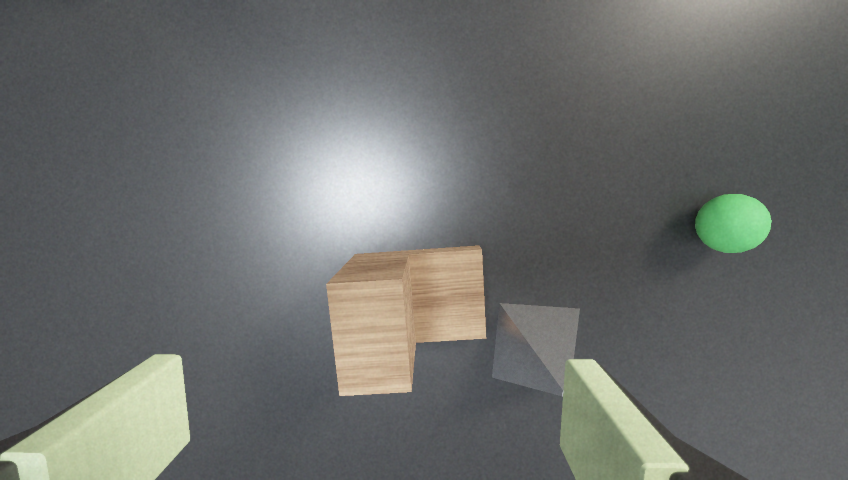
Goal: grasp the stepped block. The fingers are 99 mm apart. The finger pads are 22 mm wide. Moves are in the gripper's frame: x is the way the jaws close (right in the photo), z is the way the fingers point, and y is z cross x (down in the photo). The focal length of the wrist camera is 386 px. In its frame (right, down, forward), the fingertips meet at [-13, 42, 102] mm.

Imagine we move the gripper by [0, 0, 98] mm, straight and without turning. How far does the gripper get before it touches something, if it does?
All the way

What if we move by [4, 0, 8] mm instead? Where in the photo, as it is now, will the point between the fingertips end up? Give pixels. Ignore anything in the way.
[392, 385]

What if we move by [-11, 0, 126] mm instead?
[386, 276]
